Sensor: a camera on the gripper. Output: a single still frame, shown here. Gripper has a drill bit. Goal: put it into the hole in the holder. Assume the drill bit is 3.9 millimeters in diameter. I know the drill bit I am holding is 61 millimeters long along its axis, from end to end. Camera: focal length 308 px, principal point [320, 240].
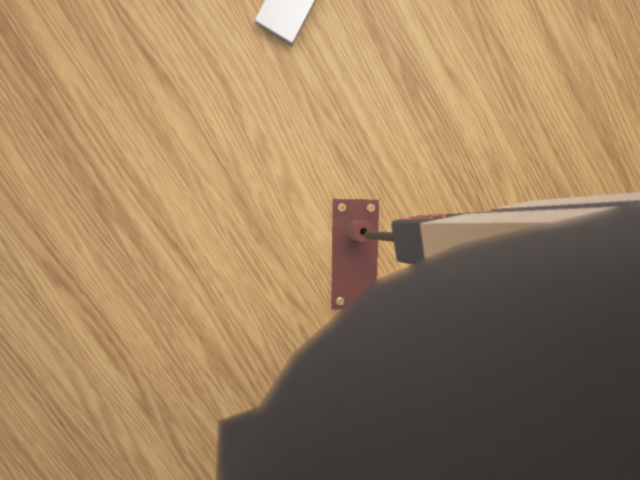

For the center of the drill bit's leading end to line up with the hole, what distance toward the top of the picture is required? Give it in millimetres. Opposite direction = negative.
0.3

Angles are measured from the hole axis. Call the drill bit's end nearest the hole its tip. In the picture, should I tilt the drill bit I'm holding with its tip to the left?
No
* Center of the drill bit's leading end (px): [367, 235]
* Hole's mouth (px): [363, 231]
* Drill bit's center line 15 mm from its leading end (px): [383, 236]
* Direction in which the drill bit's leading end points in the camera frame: [-0.29, -0.05, 0.96]
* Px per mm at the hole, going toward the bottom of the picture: 1.8

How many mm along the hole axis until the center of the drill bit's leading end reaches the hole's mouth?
Unclear when looking along the axis: about 21 to 40 mm. A look from the side would help.
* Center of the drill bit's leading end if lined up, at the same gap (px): [378, 234]
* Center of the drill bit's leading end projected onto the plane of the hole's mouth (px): [354, 232]
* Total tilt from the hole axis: 12 degrees
